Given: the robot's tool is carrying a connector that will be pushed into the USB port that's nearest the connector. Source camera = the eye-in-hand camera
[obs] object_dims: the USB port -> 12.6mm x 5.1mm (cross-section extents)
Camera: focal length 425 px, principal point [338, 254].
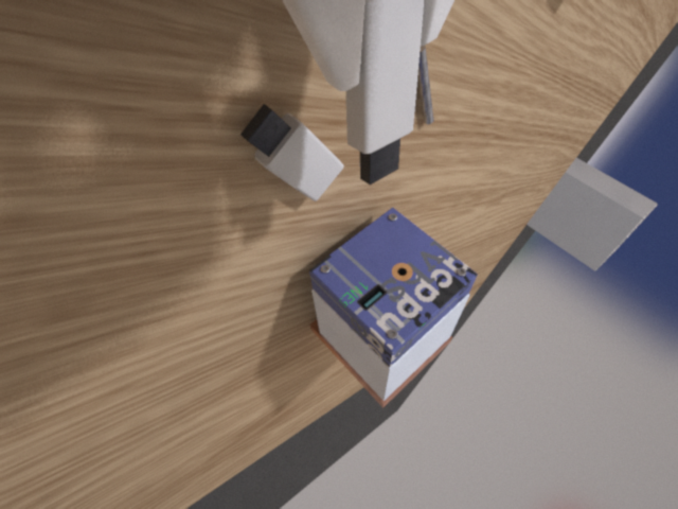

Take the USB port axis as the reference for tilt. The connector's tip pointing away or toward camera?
toward
